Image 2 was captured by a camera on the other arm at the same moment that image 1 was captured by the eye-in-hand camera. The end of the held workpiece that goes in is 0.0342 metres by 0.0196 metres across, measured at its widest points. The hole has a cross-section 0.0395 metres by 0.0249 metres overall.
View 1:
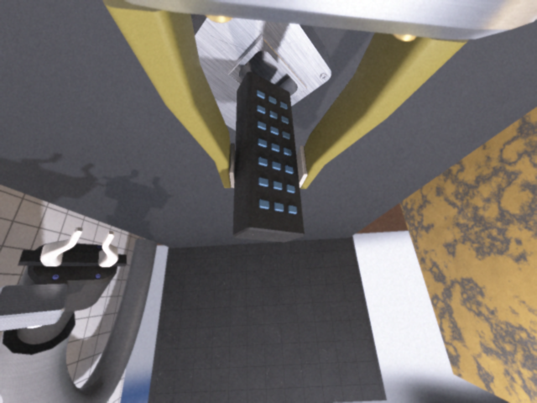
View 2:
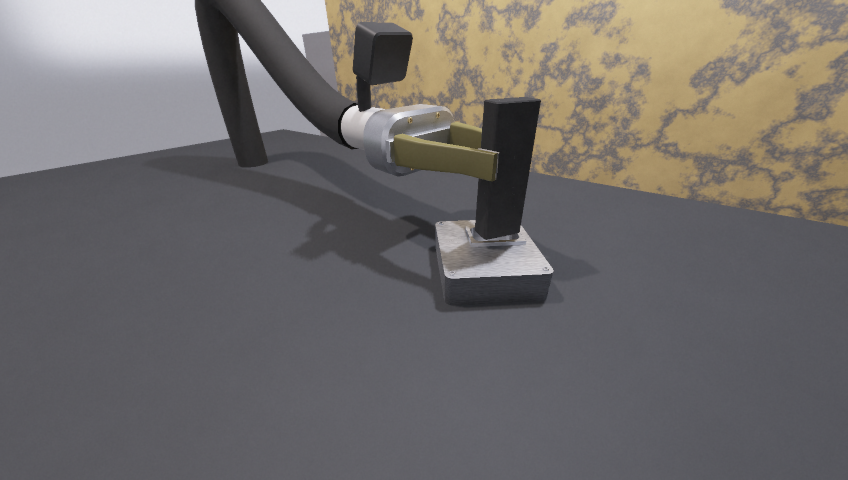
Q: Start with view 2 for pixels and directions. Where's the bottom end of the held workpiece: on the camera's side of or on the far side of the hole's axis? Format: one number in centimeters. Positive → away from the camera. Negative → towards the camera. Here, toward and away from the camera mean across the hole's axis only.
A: -0.6
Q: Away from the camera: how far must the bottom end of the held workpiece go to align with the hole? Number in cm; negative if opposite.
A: 0.6
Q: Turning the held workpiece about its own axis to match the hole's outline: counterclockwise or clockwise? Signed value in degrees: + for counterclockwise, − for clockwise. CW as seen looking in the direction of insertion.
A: -15.7
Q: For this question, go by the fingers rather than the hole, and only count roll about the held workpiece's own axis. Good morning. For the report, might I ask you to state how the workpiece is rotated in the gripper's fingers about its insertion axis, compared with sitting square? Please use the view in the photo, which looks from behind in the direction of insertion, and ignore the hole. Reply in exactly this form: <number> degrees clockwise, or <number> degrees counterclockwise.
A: 25.6 degrees clockwise
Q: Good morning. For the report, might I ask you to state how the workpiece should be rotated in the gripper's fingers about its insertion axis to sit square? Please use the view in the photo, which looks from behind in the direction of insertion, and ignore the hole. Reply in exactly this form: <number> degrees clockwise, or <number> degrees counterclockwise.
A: 25.6 degrees counterclockwise
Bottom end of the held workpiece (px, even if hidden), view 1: (263, 92)
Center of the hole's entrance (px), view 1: (269, 81)
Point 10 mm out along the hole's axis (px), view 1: (270, 92)
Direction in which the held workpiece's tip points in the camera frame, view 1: [-0.04, -0.93, 0.38]
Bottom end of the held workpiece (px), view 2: (496, 231)
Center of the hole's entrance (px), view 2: (494, 233)
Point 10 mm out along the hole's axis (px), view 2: (495, 222)
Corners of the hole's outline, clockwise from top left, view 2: (469, 227), (512, 225), (521, 239), (474, 241)
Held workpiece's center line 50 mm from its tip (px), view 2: (503, 174)
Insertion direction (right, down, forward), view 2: [0.02, 0.86, 0.50]
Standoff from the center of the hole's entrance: 0.5 cm
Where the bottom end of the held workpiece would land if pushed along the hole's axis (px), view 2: (496, 236)
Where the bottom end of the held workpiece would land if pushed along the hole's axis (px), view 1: (263, 87)
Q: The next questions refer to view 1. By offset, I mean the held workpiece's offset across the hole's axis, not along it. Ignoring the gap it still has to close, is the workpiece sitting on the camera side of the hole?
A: No
